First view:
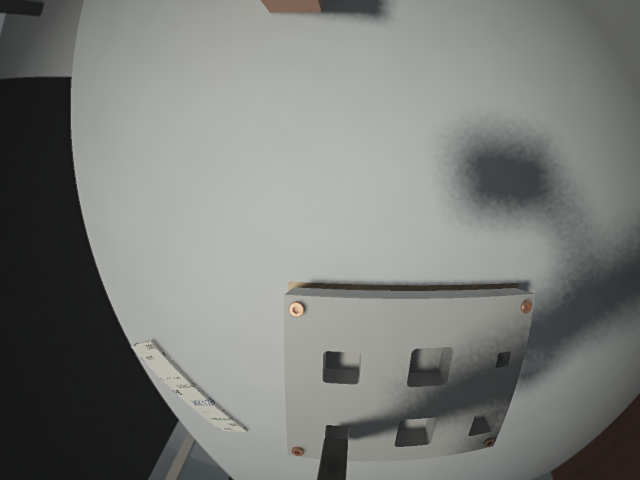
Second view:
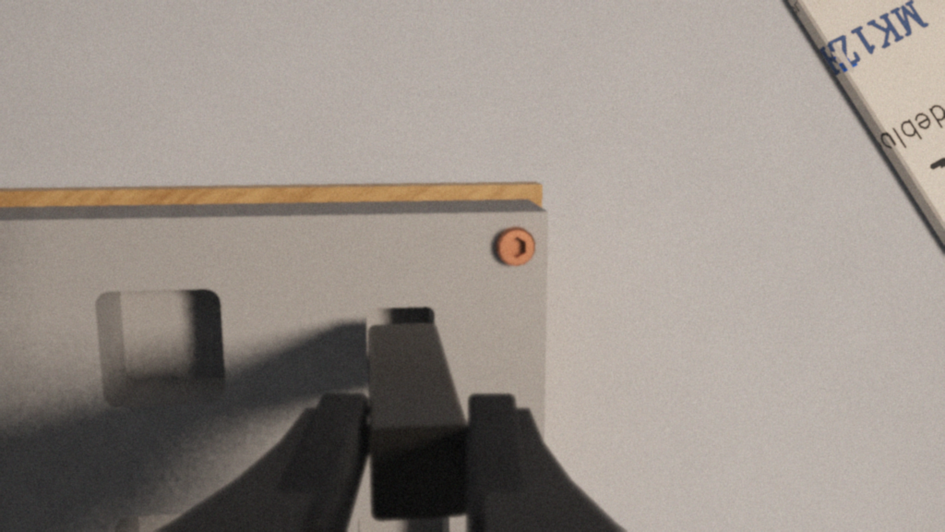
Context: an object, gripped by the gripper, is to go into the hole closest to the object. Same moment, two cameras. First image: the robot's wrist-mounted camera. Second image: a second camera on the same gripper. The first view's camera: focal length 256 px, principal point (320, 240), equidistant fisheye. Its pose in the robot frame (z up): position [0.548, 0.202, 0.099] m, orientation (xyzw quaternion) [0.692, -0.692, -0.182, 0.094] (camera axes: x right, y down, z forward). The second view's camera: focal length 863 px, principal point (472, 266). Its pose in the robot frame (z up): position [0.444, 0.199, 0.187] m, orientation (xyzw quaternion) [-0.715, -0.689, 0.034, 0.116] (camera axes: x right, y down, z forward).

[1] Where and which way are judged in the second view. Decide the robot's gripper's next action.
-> It's lined up and straight, so push it straight in.
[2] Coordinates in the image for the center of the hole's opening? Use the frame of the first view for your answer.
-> (336, 433)
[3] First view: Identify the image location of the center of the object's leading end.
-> (335, 446)
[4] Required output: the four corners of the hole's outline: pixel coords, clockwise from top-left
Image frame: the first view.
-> (325, 424), (349, 426), (347, 442), (324, 440)
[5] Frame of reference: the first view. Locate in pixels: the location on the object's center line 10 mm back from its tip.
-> (333, 461)
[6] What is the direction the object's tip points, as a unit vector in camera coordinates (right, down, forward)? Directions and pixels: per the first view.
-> [0.12, 0.01, 0.99]
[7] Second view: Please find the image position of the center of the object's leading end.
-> (403, 357)
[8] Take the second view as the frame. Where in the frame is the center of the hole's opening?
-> (400, 340)
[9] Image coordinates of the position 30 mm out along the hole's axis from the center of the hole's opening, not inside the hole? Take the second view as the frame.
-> (410, 403)
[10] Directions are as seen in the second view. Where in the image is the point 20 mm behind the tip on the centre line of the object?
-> (409, 401)
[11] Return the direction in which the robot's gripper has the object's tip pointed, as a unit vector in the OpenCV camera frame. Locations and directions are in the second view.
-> [-0.12, -0.19, 0.97]
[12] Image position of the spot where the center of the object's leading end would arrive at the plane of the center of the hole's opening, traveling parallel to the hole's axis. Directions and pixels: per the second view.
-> (401, 340)
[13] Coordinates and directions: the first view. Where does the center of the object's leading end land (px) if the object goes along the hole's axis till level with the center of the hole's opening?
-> (336, 433)
